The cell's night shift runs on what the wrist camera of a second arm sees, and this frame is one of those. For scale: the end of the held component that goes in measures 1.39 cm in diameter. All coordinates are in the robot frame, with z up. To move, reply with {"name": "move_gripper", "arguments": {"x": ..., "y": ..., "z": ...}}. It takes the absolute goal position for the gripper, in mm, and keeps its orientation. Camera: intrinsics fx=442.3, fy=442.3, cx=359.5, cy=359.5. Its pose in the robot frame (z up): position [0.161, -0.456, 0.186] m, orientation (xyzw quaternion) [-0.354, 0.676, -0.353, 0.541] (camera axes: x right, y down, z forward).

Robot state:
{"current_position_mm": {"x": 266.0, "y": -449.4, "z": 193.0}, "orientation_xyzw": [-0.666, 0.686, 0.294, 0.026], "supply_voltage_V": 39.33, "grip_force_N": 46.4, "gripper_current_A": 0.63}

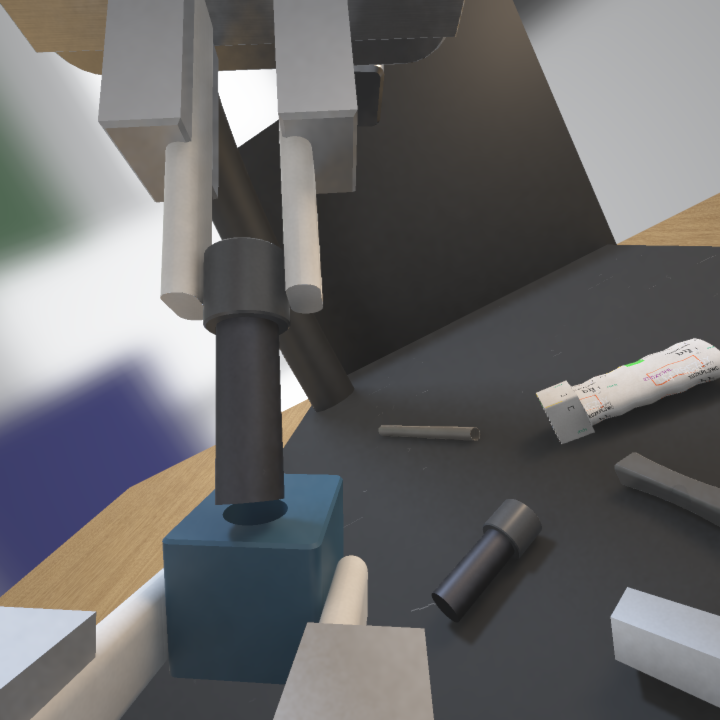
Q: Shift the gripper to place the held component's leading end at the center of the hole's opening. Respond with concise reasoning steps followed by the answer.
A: Now at {"x": 266.0, "y": -449.4, "z": 193.0}
Move by {"x": 7.5, "y": 2.2, "z": -4.9}
x: 266.0 + 7.5 = 273.5
y: -449.4 + 2.2 = -447.2
z: 193.0 - 4.9 = 188.1
Final answer: {"name": "move_gripper", "arguments": {"x": 273.5, "y": -447.2, "z": 188.1}}
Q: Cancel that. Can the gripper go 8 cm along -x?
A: {"name": "move_gripper", "arguments": {"x": 186.0, "y": -449.4, "z": 193.0}}
